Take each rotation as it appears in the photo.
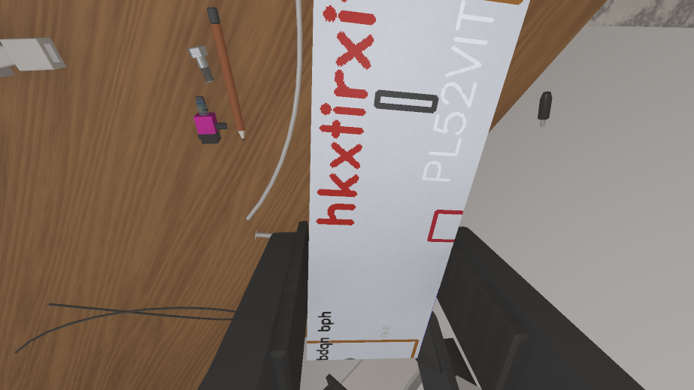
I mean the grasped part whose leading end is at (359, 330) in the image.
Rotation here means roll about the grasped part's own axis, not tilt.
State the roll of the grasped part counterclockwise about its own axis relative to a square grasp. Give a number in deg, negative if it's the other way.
-0.1
